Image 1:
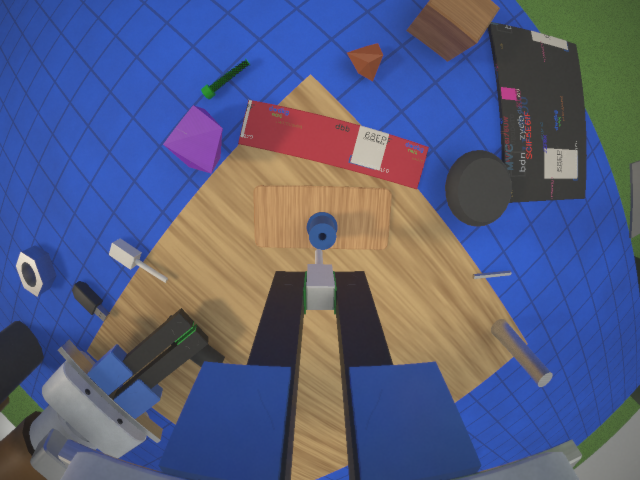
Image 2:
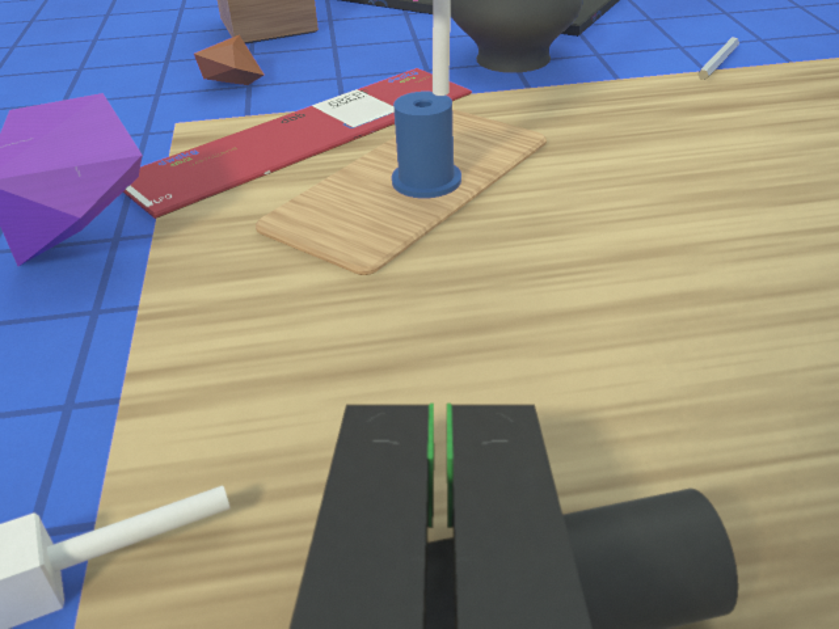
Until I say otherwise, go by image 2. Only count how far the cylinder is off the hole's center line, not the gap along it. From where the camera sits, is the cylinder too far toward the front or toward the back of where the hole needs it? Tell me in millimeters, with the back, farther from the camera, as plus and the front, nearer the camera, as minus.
-6 mm

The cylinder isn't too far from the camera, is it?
No, it isn't.

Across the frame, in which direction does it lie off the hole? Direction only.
right

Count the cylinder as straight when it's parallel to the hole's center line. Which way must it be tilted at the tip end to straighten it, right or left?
right
